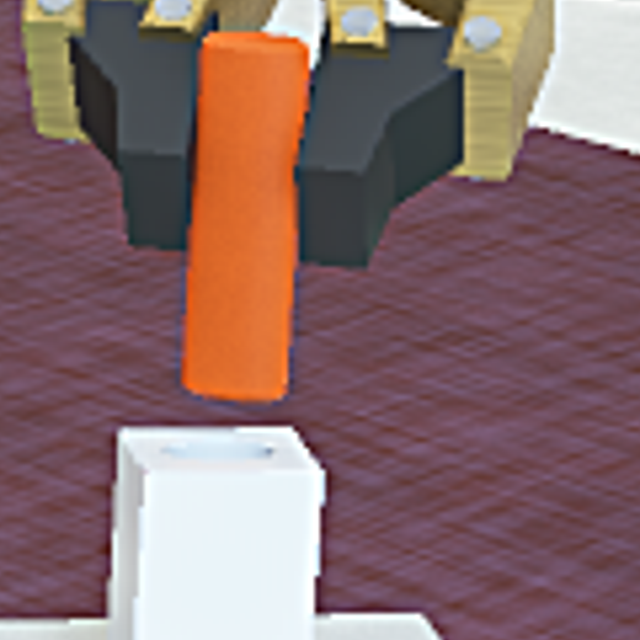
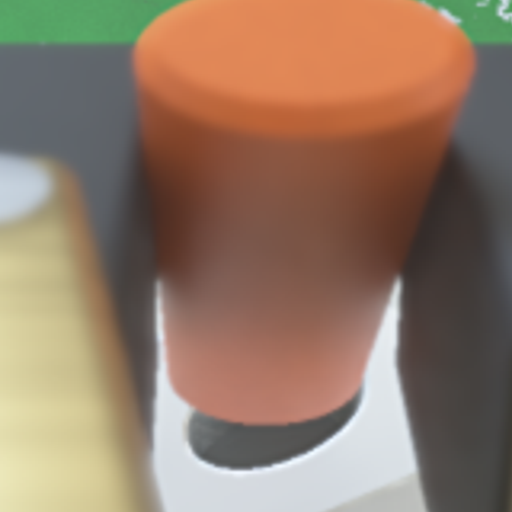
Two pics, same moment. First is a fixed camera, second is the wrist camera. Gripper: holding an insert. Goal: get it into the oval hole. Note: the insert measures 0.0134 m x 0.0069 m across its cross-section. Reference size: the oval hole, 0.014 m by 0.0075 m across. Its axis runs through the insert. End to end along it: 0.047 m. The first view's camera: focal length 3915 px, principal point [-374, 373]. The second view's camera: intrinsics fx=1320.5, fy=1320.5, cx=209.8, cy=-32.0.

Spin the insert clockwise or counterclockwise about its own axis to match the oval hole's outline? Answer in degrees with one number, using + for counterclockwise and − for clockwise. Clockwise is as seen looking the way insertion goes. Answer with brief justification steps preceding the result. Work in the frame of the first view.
Across its tip, its midline runs from [189, 389] to [277, 399]
Matched to the oval hole, that would run from [189, 395] to [276, 393]
So it's rolled about 22° clockwise
So: +22
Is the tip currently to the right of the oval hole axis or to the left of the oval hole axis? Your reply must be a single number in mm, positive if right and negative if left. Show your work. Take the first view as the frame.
Tip at [232, 394], oval hole at [220, 449]
Gap along the axis ≈ 7.7 mm
Pushed straight in, it lands at [229, 451]
Its miss has a component of 9.3 px right
Scale that way ≈ 7.89 px/mm
Offset = 9.3 / 7.89 = 1.2 mm
So: +1.2
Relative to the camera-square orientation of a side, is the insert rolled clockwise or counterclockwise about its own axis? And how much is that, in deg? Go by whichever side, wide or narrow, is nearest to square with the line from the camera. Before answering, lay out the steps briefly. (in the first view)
Across its tip, its midline runs from [189, 389] to [277, 399]
Square to the camera, that would run from [188, 391] to [277, 397]
So it's rolled about 8° clockwise
So: clockwise, 8°
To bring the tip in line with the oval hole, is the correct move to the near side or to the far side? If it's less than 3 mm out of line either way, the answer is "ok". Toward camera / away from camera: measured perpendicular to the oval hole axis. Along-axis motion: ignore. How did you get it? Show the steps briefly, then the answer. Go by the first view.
The first view: tip at [232, 394], oval hole at [220, 449]
The second view: tip at [264, 376], oval hole at [277, 407]
Let g be the gap along the axis, d the offset away from the first view's camera, and s the offset to the right in the first view
s ≈ 1.2 mm
In the first view it looks 7.1 mm out along the axis: 0.94 g + 0.34 d = 7.1
In the second view it looks 1.8 mm out along the axis: 0.25 g - 0.92 d - 0.32 s = 1.8
Solving: g = 7.7 mm, d = -0.3 mm
So: ok
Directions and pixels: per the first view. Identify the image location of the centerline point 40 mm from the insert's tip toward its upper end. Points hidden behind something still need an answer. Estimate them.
[252, 90]
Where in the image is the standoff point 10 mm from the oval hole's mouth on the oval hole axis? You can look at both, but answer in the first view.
[224, 376]
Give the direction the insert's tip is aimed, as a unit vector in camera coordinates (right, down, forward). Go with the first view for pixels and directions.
[-0.01, 0.94, 0.33]
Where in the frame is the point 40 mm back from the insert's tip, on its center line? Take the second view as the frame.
[296, 122]
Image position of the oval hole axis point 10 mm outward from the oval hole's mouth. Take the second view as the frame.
[283, 369]
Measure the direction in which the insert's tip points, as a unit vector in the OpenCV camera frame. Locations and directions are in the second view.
[0.00, 0.54, 0.84]
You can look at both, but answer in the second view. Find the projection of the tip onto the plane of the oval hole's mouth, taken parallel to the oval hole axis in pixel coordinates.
[260, 404]
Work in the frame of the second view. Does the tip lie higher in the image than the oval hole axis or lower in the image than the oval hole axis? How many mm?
higher, 0.2 mm
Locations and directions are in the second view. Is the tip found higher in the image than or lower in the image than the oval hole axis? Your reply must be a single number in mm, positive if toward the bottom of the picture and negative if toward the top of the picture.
-0.2
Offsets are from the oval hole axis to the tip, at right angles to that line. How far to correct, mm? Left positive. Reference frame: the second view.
-1.2 mm
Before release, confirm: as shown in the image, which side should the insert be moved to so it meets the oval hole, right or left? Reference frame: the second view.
Right
